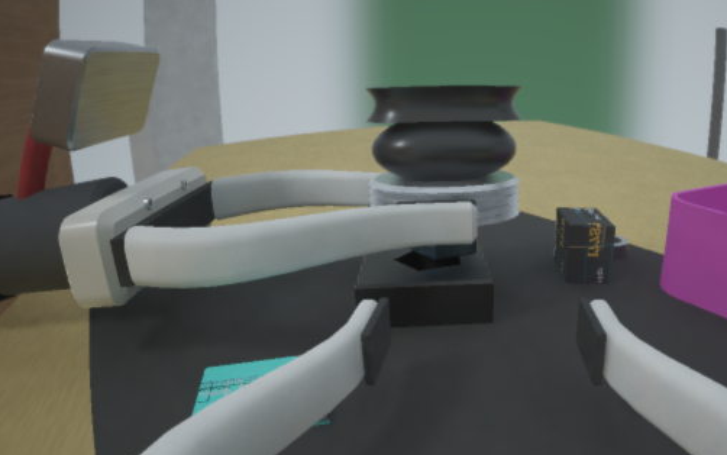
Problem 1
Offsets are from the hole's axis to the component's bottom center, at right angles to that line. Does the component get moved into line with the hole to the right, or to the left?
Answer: left
